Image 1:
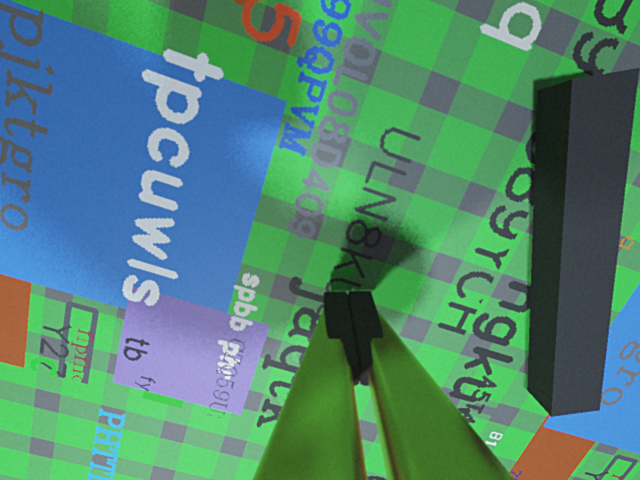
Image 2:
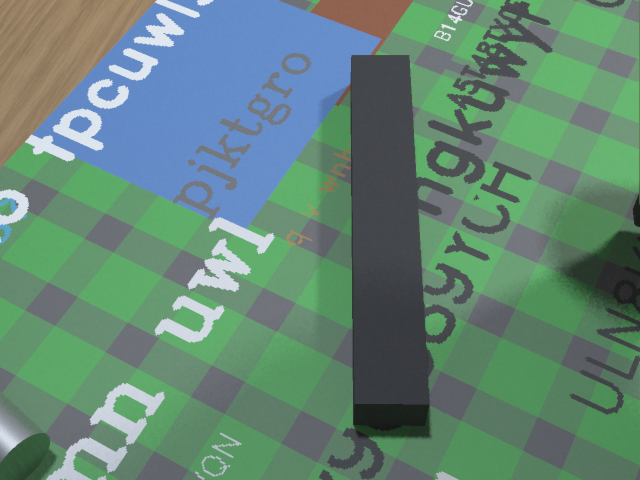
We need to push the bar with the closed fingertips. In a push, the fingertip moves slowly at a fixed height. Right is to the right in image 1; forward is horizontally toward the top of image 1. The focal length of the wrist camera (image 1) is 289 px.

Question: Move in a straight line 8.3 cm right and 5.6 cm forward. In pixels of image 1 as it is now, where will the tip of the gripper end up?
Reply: (602, 143)

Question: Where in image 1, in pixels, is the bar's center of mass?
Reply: (571, 264)

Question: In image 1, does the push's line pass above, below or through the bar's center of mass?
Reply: Above it

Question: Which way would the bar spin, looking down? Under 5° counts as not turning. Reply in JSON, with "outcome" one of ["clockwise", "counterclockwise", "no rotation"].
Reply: {"outcome": "clockwise"}
